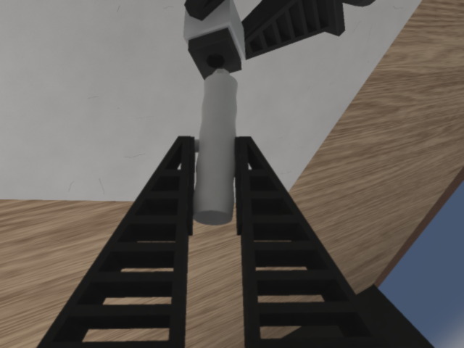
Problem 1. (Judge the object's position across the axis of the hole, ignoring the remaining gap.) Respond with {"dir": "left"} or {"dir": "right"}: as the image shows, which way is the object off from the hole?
{"dir": "right"}

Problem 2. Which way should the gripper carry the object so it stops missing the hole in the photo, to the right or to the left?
It should carry it to the left.

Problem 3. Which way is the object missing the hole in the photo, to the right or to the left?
It's missing it to the right.

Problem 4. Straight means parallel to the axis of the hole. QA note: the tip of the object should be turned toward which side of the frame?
Left

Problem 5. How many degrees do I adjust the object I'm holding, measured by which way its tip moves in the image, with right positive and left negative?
-3°

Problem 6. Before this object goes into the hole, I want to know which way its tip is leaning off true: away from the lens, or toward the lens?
Toward the lens

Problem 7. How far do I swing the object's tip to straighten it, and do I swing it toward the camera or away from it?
2°, away from the camera
